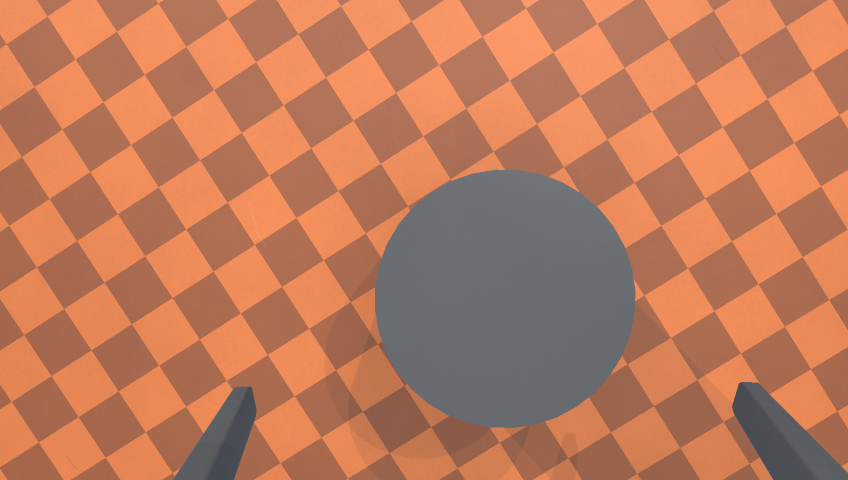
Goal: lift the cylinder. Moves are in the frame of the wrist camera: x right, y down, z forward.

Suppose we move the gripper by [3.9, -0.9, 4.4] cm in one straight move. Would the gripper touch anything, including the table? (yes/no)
yes

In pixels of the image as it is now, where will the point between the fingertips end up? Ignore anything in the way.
[620, 315]

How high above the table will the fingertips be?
1.5 cm

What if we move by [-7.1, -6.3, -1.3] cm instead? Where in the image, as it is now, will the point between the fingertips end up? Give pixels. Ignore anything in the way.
[70, 37]

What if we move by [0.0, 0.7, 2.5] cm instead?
[479, 395]

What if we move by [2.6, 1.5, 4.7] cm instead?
[566, 403]

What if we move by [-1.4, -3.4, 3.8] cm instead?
[418, 222]

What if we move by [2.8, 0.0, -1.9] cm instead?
[686, 430]

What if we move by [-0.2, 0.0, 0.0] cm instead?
[481, 396]
